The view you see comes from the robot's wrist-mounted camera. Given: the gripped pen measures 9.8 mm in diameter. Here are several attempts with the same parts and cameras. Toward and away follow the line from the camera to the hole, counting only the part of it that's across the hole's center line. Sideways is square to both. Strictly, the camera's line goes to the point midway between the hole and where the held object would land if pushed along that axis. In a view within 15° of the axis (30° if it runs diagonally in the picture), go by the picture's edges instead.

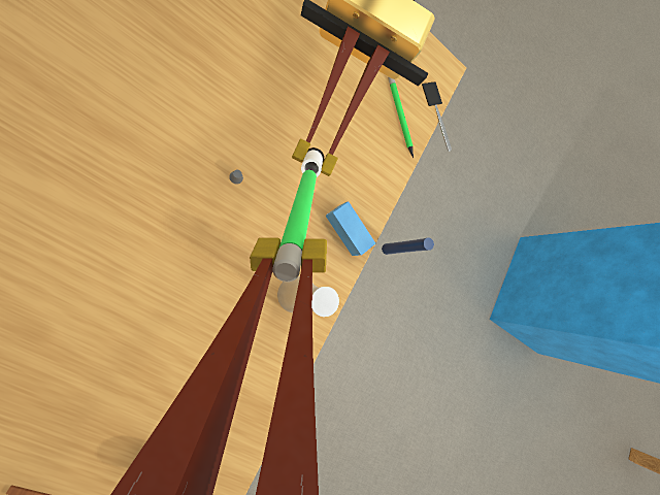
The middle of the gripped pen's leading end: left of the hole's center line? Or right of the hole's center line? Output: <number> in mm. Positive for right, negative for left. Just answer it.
0
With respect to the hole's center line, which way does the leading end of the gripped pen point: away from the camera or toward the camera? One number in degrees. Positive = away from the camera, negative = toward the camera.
0
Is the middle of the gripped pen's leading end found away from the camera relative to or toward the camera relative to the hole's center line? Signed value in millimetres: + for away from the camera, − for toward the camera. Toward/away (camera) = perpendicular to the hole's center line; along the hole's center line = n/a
0
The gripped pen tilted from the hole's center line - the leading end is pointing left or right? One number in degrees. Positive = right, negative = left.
0
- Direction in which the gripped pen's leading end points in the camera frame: [0.01, -0.46, 0.89]

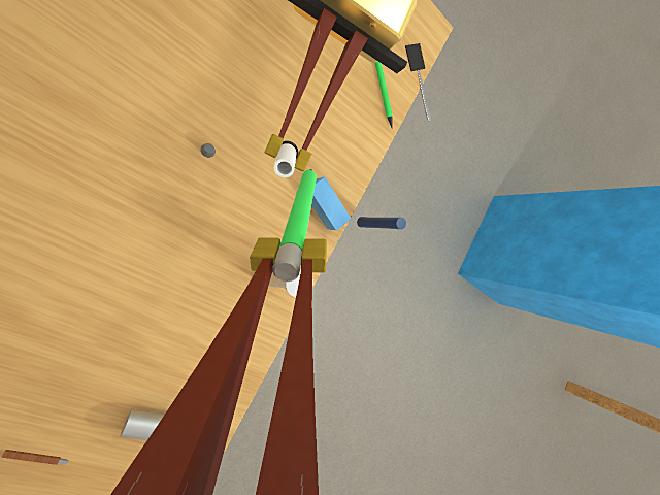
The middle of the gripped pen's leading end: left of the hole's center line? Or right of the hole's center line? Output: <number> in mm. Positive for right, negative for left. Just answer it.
20
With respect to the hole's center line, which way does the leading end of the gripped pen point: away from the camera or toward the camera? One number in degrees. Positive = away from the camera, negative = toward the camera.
9
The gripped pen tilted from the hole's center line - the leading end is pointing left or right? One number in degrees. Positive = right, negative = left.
4
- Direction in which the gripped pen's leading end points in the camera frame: [0.01, -0.46, 0.89]

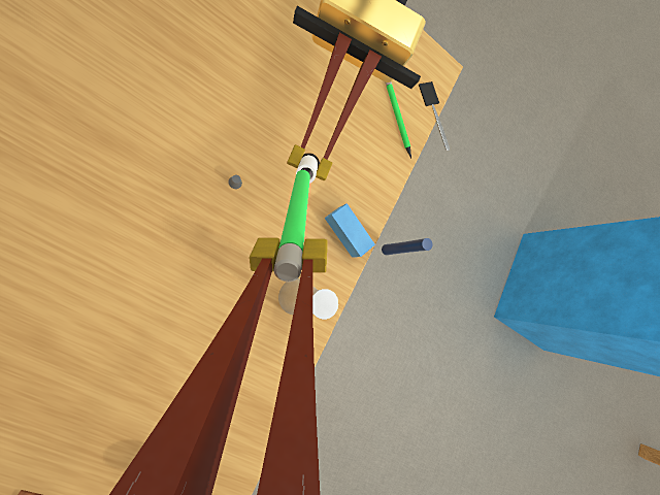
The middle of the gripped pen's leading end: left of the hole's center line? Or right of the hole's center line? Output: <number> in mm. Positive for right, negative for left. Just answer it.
-2
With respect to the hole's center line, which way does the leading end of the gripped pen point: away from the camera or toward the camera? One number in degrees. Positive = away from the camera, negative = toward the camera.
1
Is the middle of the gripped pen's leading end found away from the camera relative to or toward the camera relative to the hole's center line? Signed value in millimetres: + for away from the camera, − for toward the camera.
-4
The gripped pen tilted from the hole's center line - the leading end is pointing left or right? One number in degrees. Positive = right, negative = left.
-2
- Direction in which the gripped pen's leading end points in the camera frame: [-0.03, -0.46, 0.89]

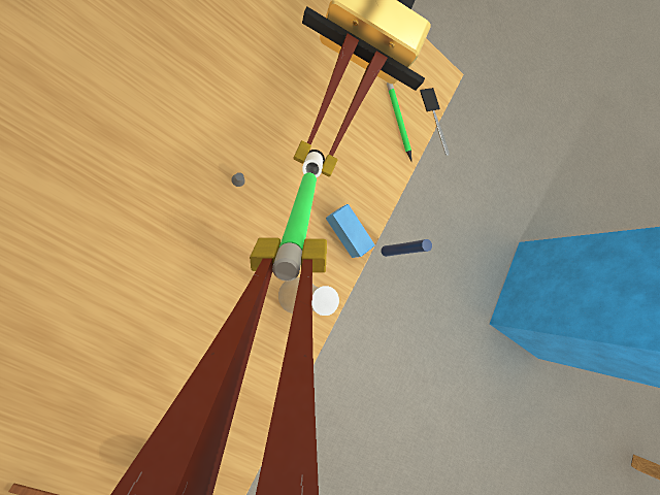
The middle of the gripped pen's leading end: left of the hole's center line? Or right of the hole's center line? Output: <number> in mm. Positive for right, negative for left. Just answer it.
0
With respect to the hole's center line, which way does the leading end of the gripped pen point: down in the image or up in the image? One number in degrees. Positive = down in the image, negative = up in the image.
0
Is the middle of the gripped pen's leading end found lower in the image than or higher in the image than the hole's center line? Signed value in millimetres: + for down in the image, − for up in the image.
0
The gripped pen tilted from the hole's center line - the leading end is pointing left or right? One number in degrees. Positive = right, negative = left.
0
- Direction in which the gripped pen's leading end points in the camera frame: [0.01, -0.44, 0.90]

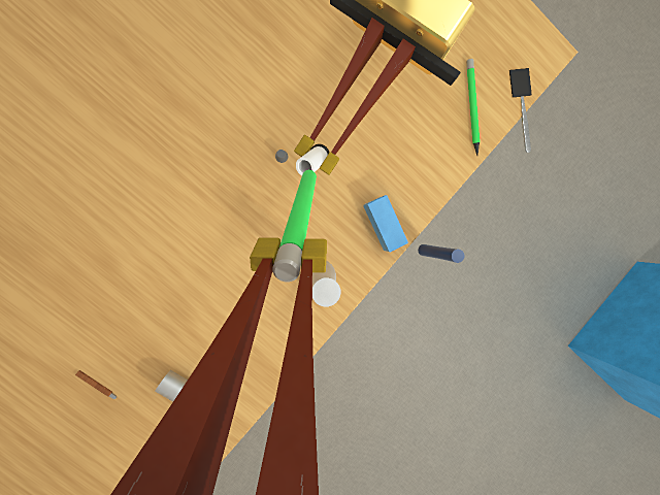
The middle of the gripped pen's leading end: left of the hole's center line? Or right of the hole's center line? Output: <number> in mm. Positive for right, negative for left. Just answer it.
6
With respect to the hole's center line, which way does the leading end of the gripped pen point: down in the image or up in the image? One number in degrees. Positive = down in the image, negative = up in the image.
5
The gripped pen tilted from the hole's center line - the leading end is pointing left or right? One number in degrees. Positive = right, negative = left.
-19
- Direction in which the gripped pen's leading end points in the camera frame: [0.01, -0.46, 0.89]

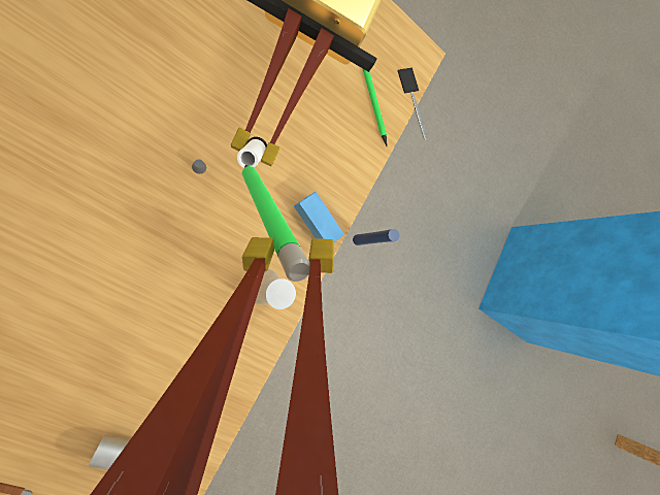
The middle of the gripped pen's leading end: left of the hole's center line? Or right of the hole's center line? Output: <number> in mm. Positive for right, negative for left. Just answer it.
-1
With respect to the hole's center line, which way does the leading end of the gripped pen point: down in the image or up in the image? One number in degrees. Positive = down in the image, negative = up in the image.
-1
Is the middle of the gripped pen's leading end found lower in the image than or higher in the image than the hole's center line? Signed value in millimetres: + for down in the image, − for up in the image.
3
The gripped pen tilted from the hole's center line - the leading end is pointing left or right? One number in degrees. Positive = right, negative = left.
-21
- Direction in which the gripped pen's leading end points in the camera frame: [-0.36, -0.46, 0.81]

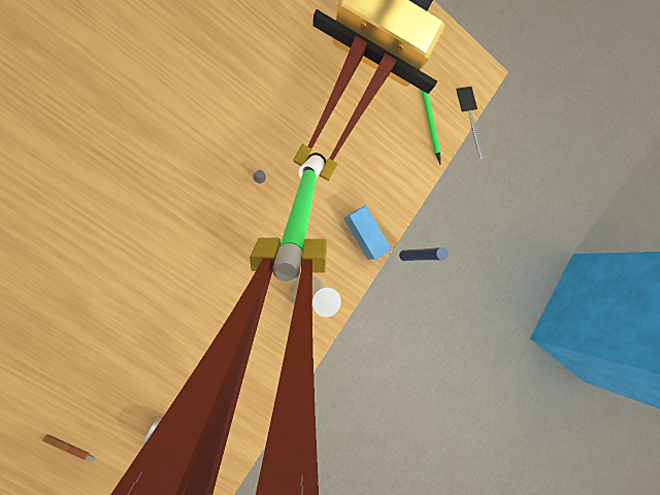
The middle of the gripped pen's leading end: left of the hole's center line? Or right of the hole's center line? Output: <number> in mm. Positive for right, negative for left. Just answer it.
5
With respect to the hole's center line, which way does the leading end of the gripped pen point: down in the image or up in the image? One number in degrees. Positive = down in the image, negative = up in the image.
0
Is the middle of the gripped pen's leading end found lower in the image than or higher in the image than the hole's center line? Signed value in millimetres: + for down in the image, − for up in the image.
-6
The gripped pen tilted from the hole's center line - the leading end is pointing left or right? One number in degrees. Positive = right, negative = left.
-9
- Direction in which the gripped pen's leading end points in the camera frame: [0.01, -0.46, 0.89]

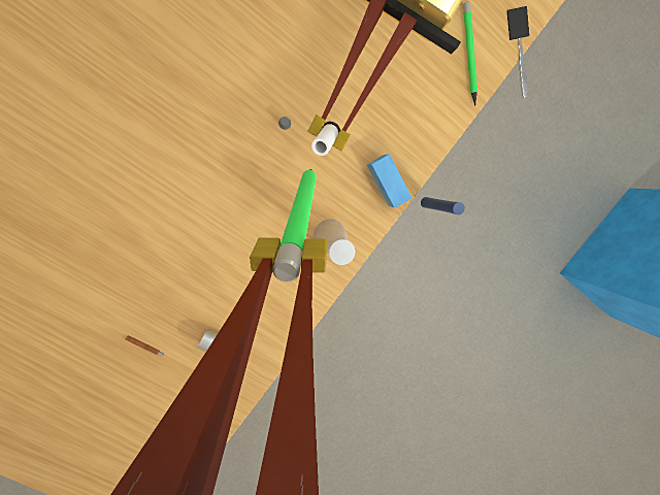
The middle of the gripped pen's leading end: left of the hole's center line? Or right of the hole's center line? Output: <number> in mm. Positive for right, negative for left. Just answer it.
3
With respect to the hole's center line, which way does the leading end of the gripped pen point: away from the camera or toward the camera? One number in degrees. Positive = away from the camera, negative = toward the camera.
21
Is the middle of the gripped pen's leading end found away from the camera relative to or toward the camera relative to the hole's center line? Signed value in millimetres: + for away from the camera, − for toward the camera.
-3
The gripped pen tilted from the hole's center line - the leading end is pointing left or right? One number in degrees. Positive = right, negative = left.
-5
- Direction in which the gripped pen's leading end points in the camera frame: [0.01, -0.46, 0.89]
